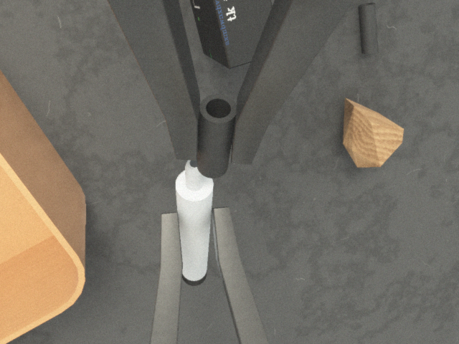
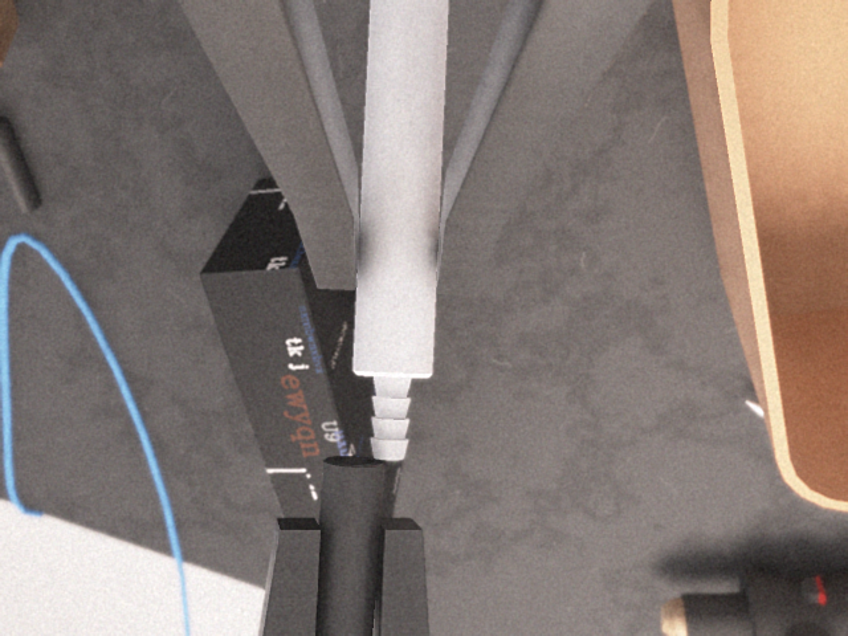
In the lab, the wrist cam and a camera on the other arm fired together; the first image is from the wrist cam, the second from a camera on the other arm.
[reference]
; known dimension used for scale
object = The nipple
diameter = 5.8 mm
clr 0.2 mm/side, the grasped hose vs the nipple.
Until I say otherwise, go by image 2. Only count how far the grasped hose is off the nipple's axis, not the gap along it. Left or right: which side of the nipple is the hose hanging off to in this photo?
left

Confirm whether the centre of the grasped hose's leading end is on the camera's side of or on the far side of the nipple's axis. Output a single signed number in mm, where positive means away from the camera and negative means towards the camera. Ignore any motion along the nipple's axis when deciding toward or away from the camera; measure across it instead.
-1

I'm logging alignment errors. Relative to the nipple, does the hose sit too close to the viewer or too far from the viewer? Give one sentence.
It sits too close to the viewer.

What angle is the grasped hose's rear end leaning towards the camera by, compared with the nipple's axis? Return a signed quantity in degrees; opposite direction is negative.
-2

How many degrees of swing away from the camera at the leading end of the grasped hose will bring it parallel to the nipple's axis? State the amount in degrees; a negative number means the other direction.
2

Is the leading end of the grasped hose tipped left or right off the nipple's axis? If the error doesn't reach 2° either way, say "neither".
neither
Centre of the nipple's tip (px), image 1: [194, 163]
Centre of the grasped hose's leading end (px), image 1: [212, 165]
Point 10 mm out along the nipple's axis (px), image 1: [194, 144]
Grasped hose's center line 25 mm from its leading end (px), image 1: [218, 111]
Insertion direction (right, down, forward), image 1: [-0.07, 0.50, 0.87]
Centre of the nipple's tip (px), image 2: [388, 458]
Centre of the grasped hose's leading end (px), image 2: [354, 460]
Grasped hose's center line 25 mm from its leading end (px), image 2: [342, 630]
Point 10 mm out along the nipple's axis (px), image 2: [385, 525]
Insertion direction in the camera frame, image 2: [0.04, -1.00, 0.04]
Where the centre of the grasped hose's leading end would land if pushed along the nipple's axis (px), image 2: [354, 458]
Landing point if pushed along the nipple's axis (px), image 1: [212, 166]
